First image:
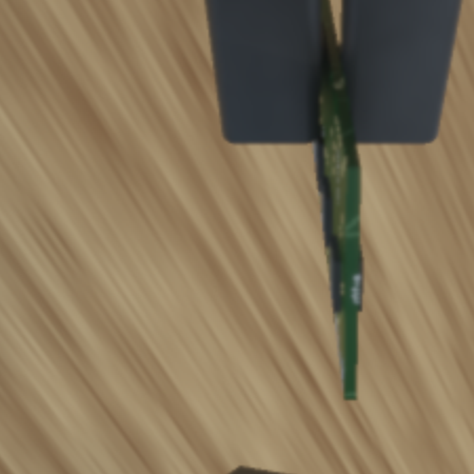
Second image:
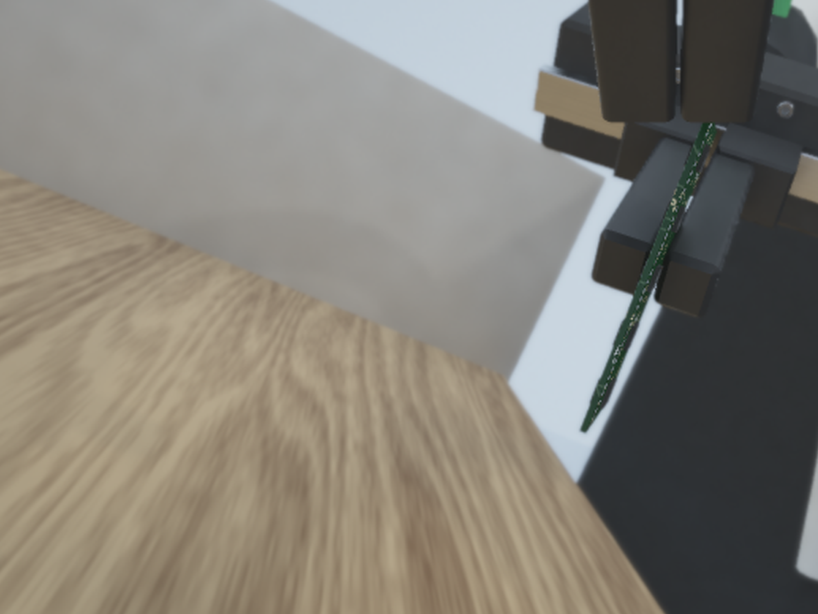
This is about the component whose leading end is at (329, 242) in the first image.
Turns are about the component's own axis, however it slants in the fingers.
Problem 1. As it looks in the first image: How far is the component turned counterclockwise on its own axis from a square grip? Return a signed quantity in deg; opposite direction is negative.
4
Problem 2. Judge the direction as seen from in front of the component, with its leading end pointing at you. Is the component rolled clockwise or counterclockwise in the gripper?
clockwise
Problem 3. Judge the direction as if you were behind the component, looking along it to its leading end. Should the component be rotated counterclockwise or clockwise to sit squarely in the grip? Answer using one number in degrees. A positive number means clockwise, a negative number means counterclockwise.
4
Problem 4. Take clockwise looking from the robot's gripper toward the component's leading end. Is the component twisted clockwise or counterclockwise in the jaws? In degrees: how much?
counterclockwise, 4°
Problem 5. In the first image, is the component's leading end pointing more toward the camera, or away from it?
away
